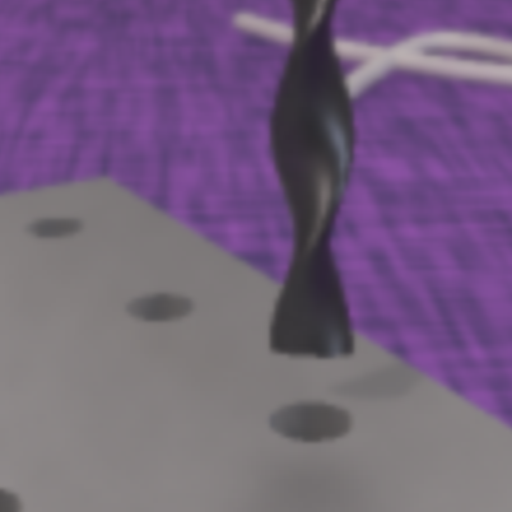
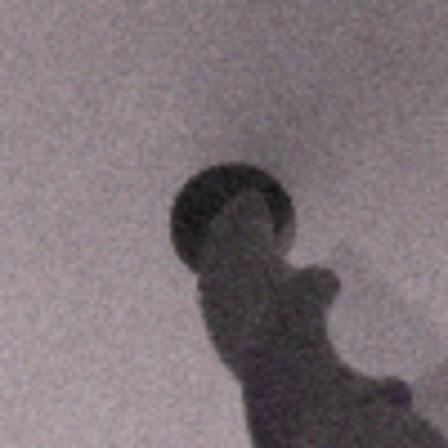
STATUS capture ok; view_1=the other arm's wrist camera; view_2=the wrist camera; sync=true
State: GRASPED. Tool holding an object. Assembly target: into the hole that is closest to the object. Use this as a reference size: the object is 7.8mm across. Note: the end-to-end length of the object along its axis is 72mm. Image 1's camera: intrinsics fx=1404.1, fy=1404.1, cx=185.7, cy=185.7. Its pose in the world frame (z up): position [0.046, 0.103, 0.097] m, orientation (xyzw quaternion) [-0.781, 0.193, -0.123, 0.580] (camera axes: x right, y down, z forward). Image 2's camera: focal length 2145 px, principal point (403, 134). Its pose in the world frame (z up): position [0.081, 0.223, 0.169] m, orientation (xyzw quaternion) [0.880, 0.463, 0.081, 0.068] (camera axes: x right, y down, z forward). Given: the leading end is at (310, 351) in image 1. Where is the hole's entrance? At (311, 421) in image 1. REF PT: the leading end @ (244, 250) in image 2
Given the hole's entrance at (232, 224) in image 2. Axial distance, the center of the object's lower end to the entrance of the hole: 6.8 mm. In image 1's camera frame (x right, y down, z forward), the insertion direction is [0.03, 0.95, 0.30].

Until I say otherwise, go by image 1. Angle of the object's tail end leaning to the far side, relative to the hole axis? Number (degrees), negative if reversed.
7
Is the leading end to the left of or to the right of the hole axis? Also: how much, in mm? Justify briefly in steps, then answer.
Leading end at (310, 351), hole at (311, 421)
Gap along the axis ≈ 6.8 mm
Pushed straight in, it lands at (311, 418)
Its miss has a component of 0.0 px right
Scale that way ≈ 10.68 px/mm
Offset = 0.0 / 10.68 = 0.0 mm
Answer: 0.0 mm
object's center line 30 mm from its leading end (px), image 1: (313, 26)
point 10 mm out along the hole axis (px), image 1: (310, 322)
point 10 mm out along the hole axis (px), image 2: (233, 264)
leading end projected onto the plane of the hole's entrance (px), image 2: (243, 224)
